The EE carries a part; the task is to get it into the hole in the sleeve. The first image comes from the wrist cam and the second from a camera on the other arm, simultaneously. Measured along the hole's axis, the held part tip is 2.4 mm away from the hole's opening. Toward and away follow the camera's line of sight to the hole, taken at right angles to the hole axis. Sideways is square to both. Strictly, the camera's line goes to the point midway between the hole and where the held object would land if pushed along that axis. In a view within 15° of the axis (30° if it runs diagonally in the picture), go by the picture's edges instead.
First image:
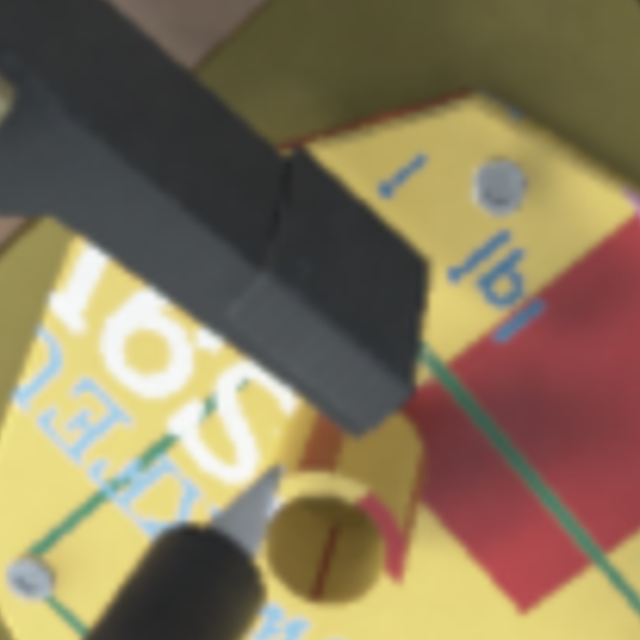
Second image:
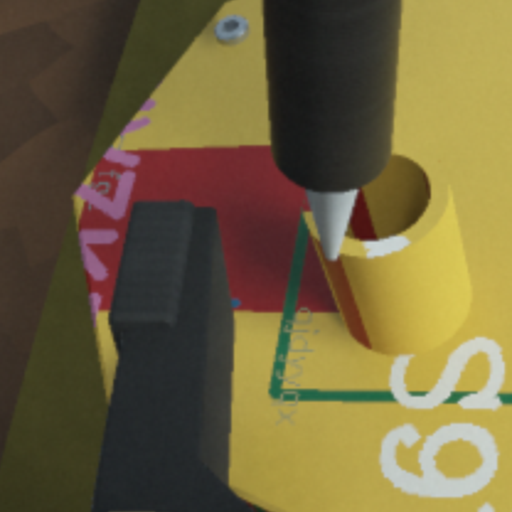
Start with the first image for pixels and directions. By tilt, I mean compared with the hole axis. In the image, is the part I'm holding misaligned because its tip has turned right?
Yes
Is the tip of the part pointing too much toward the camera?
Yes
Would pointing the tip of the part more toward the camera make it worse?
Yes
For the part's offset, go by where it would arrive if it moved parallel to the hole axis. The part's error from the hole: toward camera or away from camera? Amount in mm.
Toward camera, 7.8 mm.
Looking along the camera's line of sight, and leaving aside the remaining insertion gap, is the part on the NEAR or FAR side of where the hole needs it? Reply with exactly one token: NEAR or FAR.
NEAR
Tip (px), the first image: [277, 469]
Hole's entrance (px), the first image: [324, 550]
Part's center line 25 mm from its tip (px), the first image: [188, 606]
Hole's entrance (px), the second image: [375, 195]
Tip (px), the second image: [331, 254]
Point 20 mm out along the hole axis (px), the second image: [341, 77]
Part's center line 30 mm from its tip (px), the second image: [331, 79]
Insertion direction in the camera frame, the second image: [0.15, 0.53, 0.83]
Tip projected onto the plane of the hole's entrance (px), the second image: [335, 267]
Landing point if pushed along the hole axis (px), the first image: [281, 459]
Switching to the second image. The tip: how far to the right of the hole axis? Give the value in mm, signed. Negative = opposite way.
-6.8
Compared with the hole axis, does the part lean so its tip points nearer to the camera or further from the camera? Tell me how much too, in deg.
Further, 6.8°
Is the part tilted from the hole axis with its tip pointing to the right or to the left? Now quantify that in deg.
Left, 10.4°
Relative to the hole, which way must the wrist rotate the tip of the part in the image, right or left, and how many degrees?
Right, 10.4 degrees
